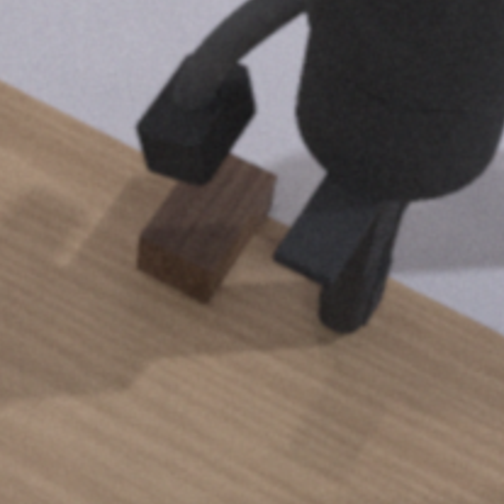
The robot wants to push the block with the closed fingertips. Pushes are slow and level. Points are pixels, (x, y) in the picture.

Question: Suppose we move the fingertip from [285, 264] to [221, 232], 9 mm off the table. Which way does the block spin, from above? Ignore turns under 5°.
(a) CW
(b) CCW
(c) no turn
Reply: c
